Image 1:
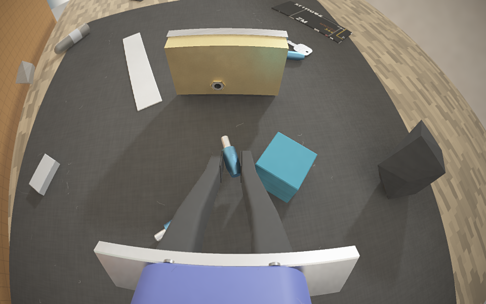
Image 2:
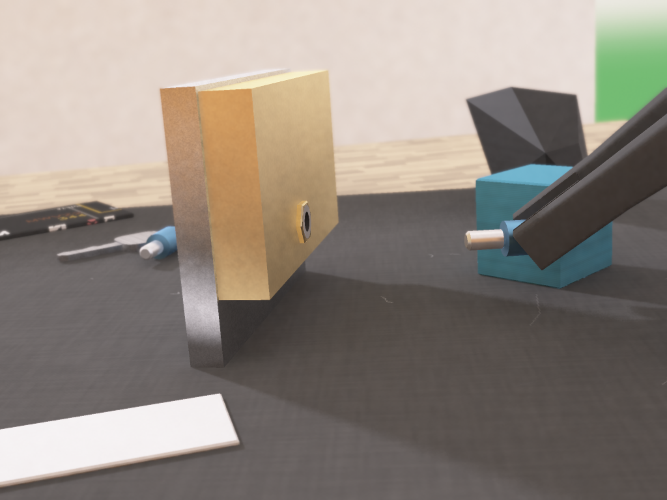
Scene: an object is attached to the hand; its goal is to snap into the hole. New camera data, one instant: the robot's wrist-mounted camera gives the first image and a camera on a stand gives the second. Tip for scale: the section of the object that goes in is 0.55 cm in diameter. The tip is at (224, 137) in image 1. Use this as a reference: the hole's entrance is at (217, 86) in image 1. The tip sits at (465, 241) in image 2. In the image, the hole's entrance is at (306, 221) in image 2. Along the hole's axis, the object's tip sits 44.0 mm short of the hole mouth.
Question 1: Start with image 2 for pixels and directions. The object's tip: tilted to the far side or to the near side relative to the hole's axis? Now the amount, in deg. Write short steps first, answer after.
If it were straight, the object would be seen about 87° from end-on
It's seen about 104° from end-on
Its rear end leans 104 - 87 = 17° to the far side, so its tip points to the near side
=> near side, 17°
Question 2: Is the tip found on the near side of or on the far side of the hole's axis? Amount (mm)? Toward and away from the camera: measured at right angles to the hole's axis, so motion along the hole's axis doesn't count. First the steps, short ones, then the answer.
Image 2: tip at (465, 241), hole at (306, 221)
Image 1: tip at (224, 137), hole at (217, 86)
Let g be the gap along the axis, d the offset away from image 2's camera, and s the offset downward in image 2
s ≈ 6.4 mm
In image 2 it looks 44.8 mm out along the axis: 0.97 g + 0.24 d = 44.8
In image 1 it looks 7.8 mm across the axis (right is positive): 0.99 d - 0.11 s = 7.8
Solving: g = 44.1 mm, d = 8.6 mm
=> far side, 8.6 mm
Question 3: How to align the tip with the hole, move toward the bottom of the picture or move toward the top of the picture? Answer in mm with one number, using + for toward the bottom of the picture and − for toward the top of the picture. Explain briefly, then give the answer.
Tip at (465, 241), hole at (306, 221)
Gap along the axis ≈ 44.0 mm
Pushed straight in, it lands at (314, 243)
Its miss has a component of 22.2 px toward the bottom of the picture
Scale that way ≈ 3.47 px/mm
Offset = 22.2 / 3.47 = 6.4 mm
=> -6.4
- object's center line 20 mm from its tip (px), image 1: (231, 160)
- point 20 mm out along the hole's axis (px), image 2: (376, 220)
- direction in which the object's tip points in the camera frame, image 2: [-0.99, 0.06, -0.08]
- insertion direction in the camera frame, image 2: [-0.98, 0.02, 0.21]
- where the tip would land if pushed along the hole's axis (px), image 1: (226, 92)
